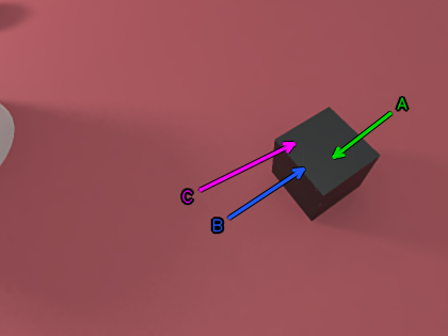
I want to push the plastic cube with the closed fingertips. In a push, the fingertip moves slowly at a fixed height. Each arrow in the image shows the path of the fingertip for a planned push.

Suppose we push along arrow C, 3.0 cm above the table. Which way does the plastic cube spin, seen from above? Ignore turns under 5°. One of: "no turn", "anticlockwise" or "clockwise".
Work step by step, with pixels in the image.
The push goes from [200, 189] to [293, 143].
In the image, it goes mostly right.
The center of mass is at [320, 164]. Projected to the push's height, it's at [324, 153].
The push's line passes above the center of mass.
Pushing right, above the center of mass, turns it clockwise.
Answer: clockwise
